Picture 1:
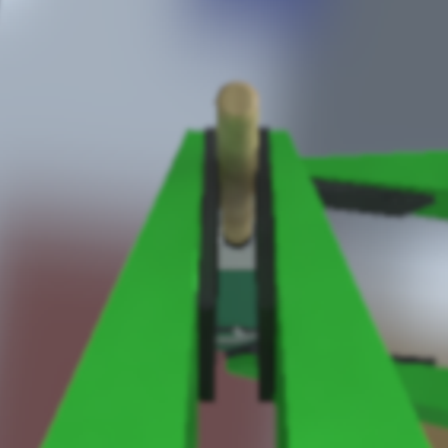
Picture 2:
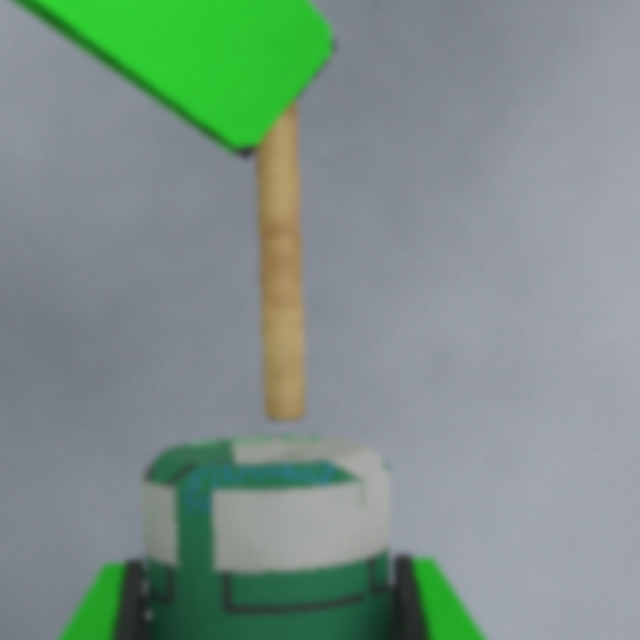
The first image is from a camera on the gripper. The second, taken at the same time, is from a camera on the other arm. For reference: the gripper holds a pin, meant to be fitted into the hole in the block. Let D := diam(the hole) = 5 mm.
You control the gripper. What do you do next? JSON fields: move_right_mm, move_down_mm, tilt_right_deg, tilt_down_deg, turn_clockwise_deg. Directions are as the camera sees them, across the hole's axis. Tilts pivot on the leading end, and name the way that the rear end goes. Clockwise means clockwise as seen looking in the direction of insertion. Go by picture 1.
{"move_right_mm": 0.0, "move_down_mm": 0.0, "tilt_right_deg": 0, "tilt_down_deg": 0, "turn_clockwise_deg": 0}
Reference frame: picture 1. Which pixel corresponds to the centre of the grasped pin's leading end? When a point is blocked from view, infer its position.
(236, 229)
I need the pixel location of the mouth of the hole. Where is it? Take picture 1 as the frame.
(236, 234)
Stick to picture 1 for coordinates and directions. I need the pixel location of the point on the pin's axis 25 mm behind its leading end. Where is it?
(237, 194)
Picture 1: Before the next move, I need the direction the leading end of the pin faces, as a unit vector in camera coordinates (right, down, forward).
[-0.01, 0.26, 0.97]
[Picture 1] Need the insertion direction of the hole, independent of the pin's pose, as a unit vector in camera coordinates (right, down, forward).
[-0.01, 0.26, 0.97]
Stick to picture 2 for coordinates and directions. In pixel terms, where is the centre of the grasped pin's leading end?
(285, 419)
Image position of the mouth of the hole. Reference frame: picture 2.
(285, 450)
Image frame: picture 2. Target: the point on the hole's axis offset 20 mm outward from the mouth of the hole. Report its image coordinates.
(280, 262)
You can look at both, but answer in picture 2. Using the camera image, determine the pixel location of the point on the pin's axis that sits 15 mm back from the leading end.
(280, 278)
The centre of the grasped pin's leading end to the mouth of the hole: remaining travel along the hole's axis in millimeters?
3.4 mm
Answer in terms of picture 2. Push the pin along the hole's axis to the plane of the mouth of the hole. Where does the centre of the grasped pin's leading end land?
(286, 450)
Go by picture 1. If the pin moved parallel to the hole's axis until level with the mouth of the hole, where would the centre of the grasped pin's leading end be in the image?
(236, 233)
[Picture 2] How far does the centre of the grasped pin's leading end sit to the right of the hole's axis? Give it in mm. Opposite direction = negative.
0.0
